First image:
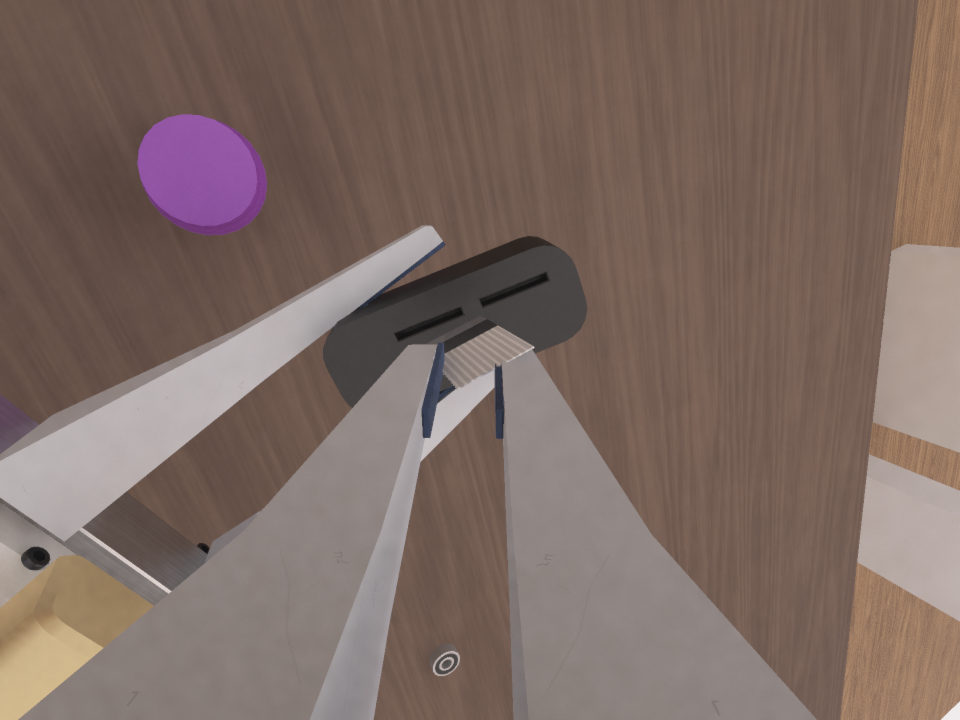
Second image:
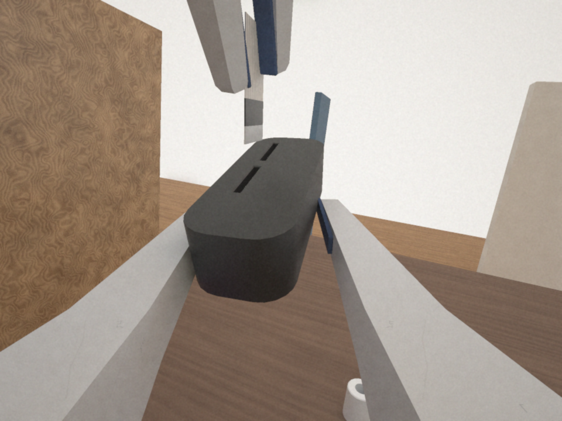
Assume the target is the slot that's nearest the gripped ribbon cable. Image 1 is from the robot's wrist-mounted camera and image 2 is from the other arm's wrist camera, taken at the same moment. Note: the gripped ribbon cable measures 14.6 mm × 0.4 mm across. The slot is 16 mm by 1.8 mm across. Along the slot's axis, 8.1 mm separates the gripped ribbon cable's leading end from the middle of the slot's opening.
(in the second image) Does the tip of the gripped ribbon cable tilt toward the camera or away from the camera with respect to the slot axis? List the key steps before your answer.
If it were straight, the gripped ribbon cable would be seen about 73° from end-on
It's seen about 85° from end-on
Its tail end leans 85 - 73 = 12° away from the camera, so its tip points toward the camera
So: Toward
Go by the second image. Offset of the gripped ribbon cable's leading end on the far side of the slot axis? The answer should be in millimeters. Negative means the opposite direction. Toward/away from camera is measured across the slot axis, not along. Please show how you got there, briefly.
The second image: tip at [254, 141], slot at [247, 177]
The first image: tip at [450, 331], slot at [428, 324]
Let g be the gap along the axis, d the offset away from the second image's camera, and s the offset to the right in the second image
s ≈ 2.4 mm
In the second image it looks 8.9 mm out along the axis: 0.91 g + 0.4 d - 0.01 s = 8.9
In the first image it looks 4.5 mm across the axis (right is positive): 0.78 d + 0.62 s = 4.5
Solving: g = 8.1 mm, d = 3.9 mm
So: 3.9
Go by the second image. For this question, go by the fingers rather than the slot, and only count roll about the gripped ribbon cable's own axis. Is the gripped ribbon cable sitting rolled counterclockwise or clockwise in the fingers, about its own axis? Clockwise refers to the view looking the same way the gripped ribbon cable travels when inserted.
Counterclockwise
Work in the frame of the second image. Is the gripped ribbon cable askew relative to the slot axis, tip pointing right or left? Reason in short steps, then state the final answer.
Tip at [254, 141]
20 mm back along its center line: [255, 54]
If it were straight, that would be at [247, 52]
The difference has a component of 8.2 px right
At about 4.44 px/mm, that's 8.2 / 4.44 = 1.8 mm
Its tail end leans asin(1.8 / 20) = 5° that way, so its tip points left
So: Left
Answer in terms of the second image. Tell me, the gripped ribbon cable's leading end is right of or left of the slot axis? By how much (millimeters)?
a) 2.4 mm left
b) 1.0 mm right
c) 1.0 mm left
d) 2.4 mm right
d
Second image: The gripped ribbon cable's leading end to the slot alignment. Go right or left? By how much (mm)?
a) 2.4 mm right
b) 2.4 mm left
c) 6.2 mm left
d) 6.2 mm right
b
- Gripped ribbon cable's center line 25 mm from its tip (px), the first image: [493, 365]
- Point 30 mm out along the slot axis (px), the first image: [433, 375]
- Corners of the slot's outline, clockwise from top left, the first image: [394, 334], [460, 307], [463, 314], [397, 341]
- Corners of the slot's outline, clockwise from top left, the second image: [253, 166], [260, 166], [239, 192], [232, 191]
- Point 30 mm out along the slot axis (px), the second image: [235, 43]
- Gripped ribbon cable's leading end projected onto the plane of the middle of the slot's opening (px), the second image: [256, 171]
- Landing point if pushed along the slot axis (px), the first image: [448, 320]
